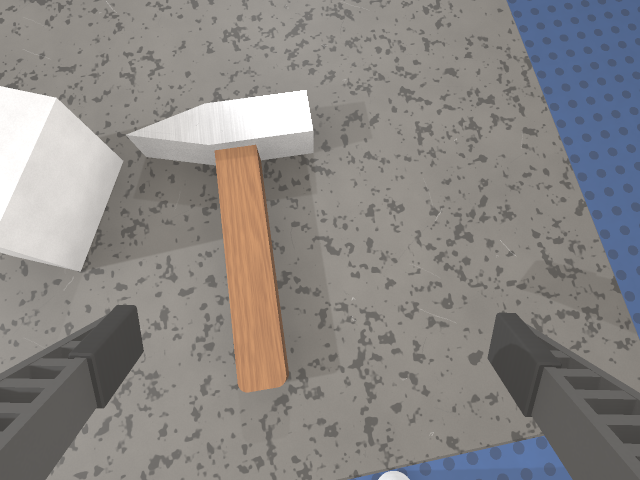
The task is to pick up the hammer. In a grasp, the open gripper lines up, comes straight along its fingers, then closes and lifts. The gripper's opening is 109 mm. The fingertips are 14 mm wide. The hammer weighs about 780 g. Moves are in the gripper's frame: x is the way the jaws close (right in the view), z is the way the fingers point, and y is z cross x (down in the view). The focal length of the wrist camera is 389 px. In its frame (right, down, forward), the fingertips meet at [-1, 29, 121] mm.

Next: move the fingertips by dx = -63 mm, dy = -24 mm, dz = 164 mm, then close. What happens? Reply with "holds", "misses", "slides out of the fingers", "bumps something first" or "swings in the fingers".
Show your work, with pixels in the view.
Open fingertips: [148, 163] and [307, 166]
Their height above the table: 15 mm
Way in: clear.
The fingers overlap it by 15 mm from their tips.
Width at the pads: 28 mm
Once gripped, the pads press on it head-on.
Weight: about 780 g
Center of mass: [242, 141]
The pads can hold that.
Answer: holds
